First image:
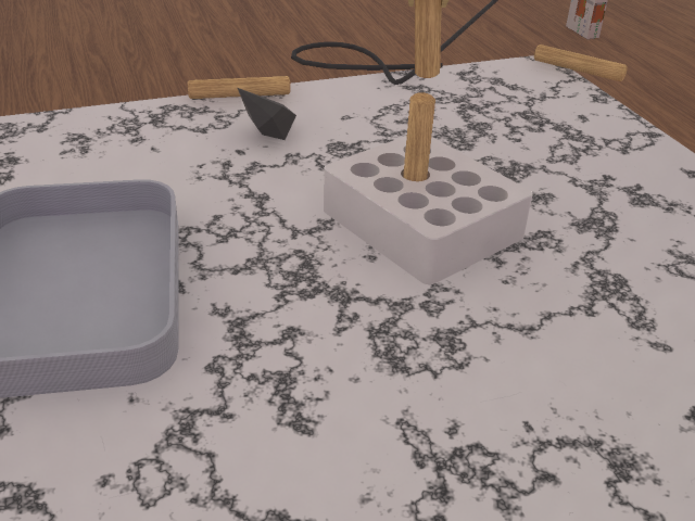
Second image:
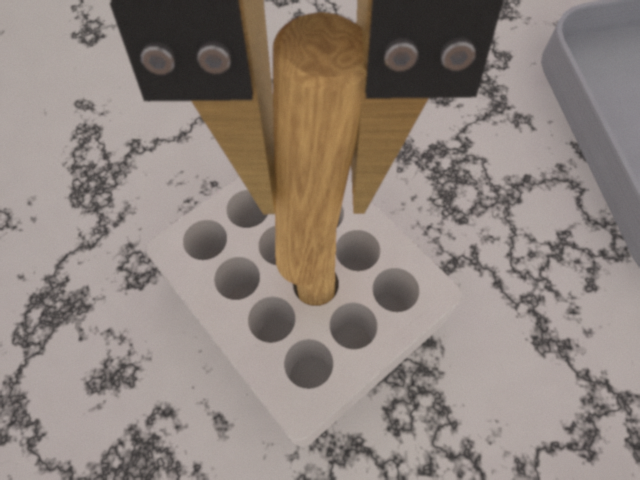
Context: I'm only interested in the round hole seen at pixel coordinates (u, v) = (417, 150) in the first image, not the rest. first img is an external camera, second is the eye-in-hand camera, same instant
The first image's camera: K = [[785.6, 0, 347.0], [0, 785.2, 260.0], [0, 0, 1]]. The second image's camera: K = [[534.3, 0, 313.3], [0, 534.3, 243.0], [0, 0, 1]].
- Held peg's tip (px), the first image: x=427, y=74
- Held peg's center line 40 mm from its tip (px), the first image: x=428, y=10
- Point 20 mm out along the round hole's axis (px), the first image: x=419, y=123
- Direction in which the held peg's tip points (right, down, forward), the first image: [0.05, 0.81, 0.59]
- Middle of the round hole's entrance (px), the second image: x=308, y=363
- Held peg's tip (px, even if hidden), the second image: x=302, y=262
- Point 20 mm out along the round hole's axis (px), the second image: x=306, y=351
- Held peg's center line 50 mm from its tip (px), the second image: x=311, y=173
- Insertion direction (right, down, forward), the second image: [0.02, 0.41, 0.91]
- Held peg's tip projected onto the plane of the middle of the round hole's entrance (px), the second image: x=308, y=321
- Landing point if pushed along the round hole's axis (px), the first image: x=418, y=162

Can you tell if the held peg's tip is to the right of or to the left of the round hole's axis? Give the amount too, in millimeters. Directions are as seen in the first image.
Right, 1.7 mm

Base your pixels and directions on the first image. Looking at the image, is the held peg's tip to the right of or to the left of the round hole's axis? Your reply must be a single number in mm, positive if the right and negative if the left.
+1.7

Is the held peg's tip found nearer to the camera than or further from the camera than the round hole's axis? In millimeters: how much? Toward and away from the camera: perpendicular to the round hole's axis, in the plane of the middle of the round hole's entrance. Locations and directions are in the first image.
Nearer, 17.0 mm

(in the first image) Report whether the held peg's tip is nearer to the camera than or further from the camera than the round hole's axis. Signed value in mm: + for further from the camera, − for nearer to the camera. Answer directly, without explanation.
-17.0

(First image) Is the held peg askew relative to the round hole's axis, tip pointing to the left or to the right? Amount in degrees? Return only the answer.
Right, 5°

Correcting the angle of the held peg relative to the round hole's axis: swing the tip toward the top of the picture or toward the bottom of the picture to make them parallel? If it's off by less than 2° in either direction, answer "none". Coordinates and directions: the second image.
none
